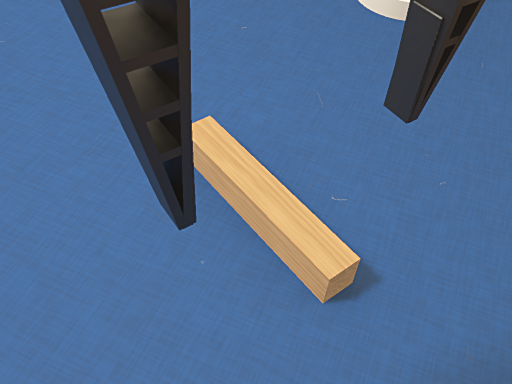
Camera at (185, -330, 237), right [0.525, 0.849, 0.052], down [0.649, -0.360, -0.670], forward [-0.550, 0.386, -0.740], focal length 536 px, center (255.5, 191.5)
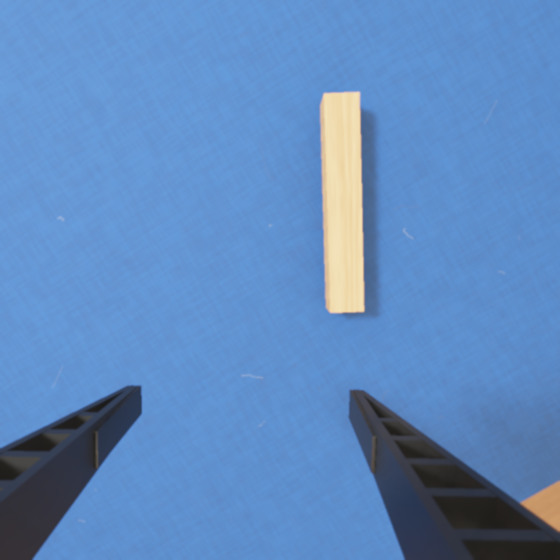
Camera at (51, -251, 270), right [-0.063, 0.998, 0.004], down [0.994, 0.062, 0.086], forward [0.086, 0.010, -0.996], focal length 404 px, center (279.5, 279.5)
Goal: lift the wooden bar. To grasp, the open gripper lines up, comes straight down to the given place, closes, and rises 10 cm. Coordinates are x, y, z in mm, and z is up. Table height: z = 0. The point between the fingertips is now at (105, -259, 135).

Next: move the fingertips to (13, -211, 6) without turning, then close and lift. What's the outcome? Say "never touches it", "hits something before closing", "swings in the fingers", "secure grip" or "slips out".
secure grip

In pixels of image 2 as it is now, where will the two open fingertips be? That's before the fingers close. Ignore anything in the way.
(289, 188) and (399, 191)
